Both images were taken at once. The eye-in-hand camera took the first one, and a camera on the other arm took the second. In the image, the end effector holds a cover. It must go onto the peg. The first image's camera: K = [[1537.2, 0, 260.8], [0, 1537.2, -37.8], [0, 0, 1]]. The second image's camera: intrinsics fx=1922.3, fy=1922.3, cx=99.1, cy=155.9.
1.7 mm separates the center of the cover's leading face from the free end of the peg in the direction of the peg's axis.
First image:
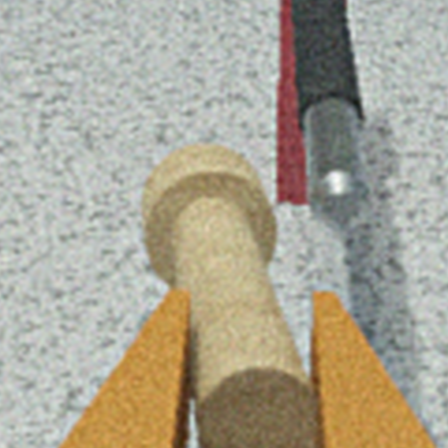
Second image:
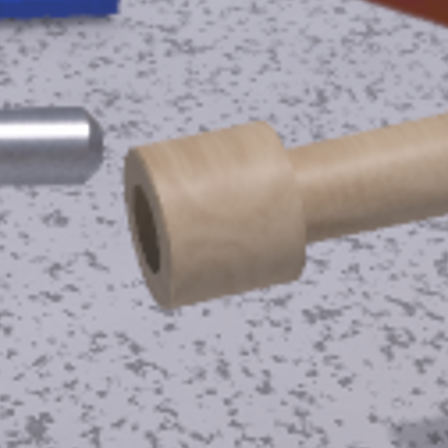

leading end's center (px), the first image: [203, 203]
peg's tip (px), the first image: [341, 207]
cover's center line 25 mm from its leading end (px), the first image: [217, 261]
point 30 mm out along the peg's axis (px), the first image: [352, 311]
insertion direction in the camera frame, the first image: [0.00, -0.28, 0.96]
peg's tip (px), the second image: [99, 145]
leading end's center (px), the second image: [146, 229]
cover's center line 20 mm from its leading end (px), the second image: [321, 191]
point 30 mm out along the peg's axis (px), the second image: [347, 141]
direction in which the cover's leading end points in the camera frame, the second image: [-0.96, 0.20, -0.19]
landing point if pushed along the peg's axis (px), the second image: [130, 229]
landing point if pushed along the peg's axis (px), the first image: [203, 198]
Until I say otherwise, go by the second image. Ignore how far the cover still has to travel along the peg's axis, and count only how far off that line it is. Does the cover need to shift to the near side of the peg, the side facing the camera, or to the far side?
far
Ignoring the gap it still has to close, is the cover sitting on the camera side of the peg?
Yes
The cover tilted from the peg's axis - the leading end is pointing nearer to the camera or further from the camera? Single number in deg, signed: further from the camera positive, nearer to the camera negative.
-1
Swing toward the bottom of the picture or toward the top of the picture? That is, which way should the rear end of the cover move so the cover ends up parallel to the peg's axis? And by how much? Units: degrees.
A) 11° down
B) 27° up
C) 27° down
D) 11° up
A
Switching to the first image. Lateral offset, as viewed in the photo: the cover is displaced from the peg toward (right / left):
Left
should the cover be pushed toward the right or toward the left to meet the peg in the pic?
toward the right
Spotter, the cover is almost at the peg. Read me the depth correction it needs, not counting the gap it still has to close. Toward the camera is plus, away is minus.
-1.7 mm
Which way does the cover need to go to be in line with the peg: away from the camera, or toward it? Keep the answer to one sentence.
It needs to go away from the camera.
